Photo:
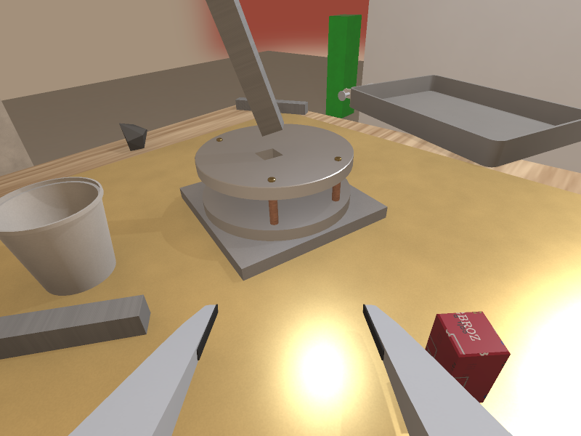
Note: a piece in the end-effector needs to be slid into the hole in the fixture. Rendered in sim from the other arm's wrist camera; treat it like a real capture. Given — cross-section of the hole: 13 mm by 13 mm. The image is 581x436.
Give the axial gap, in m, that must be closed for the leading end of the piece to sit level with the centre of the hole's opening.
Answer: 0.0159 m
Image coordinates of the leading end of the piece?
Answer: (273, 129)
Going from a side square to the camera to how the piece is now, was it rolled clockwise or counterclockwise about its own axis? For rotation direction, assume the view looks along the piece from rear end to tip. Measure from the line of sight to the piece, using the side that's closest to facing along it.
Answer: Clockwise
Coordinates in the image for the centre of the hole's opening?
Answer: (268, 154)
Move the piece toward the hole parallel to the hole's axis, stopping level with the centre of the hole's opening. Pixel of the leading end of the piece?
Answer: (274, 154)
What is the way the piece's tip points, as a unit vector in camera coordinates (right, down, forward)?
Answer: [0.34, 0.79, 0.52]
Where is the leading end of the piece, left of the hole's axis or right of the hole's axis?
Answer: Right
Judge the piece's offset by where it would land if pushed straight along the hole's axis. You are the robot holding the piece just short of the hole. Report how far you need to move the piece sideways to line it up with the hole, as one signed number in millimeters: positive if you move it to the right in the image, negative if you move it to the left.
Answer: -3.7 mm
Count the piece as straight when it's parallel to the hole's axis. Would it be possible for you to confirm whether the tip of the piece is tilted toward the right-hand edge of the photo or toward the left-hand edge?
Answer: It is tilted toward the right-hand edge.
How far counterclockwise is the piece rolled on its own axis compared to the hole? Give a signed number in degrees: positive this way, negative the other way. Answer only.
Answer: -35
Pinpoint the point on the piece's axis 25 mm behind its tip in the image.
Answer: (256, 87)
